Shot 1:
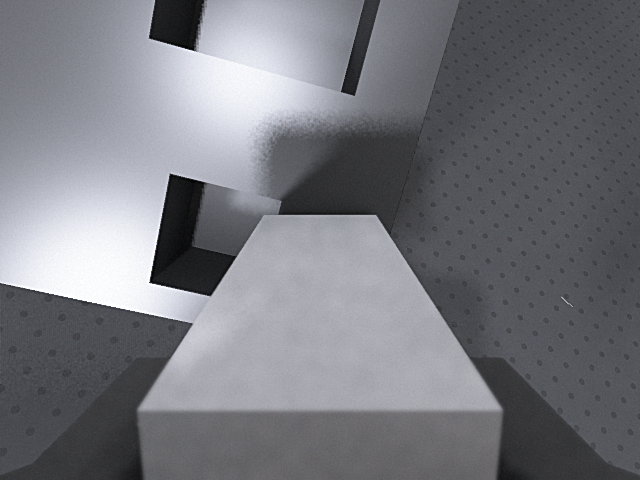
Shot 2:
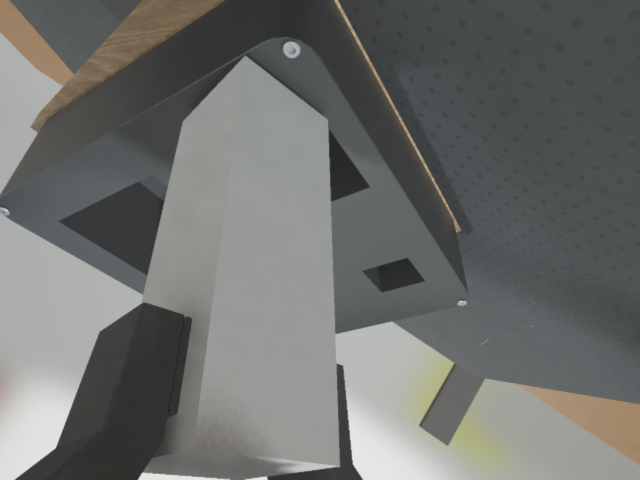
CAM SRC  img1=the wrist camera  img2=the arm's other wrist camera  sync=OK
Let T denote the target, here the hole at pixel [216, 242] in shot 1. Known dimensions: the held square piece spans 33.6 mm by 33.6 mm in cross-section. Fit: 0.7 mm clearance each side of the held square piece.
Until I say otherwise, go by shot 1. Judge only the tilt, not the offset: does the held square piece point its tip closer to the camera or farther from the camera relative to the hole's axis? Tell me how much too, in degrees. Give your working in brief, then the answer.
Tip at [319, 268]
50 mm back along its center line: [319, 337]
If it were straight, that would be at [335, 340]
The difference has a component of 0.3 px closer to the camera
At about 4.5 px/mm, that's 0.3 / 4.5 = 0.1 mm
Its tail end leans asin(0.1 / 50) = 0° that way
Final answer: 0°

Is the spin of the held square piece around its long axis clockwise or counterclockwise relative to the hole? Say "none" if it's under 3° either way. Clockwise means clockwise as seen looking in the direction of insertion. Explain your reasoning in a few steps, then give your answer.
Across its tip, its midline runs from [265, 268] to [374, 268]
Matched to the hole, that would run from [266, 255] to [372, 281]
So it's rolled about 15° counterclockwise
Final answer: counterclockwise

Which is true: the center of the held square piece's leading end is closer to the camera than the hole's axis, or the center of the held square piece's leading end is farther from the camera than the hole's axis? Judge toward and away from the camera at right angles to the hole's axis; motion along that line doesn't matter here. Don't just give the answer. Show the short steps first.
Shot 1: tip at [319, 268], hole at [216, 242]
Shot 2: tip at [255, 120], hole at [309, 174]
Let g be the gap along the axis, d the offset away from shot 1's camera, and s the offset to the right in shot 1
s ≈ 32.5 mm
In shot 1 it looks -8.9 mm out along the axis: 0.28 g + 0.89 d - 0.37 s = -8.9
In shot 2 it looks -16.6 mm out along the axis: 0.71 g - 0.44 d - 0.55 s = -16.6
Solving: g = 3.3 mm, d = 2.5 mm
Final answer: farther

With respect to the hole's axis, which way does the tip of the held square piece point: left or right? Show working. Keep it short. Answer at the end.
Tip at [319, 268]
50 mm back along its center line: [319, 337]
If it were straight, that would be at [335, 340]
The difference has a component of 15.7 px left
At about 4.79 px/mm, that's 15.7 / 4.79 = 3.3 mm
Its tail end leans asin(3.3 / 50) = 4° that way, so its tip points right
Final answer: right

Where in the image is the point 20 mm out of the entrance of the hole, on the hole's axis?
[205, 261]

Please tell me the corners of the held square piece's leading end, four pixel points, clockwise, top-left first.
[264, 214], [375, 214], [373, 319], [266, 319]

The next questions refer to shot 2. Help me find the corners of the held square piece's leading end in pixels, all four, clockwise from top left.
[245, 55], [327, 119], [263, 170], [182, 121]

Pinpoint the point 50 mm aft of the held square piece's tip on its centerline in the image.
[242, 249]

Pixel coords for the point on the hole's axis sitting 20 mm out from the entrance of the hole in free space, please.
[307, 215]

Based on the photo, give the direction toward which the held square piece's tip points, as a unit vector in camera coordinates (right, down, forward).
[-0.01, -0.83, 0.55]

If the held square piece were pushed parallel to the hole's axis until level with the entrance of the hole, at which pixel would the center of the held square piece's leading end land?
[256, 114]

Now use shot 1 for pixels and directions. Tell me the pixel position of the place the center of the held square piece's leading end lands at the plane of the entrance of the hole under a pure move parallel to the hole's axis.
[319, 265]

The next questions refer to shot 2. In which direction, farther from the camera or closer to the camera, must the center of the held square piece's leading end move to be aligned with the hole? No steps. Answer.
farther

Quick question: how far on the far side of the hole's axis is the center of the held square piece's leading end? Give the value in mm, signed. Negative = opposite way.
-25.2
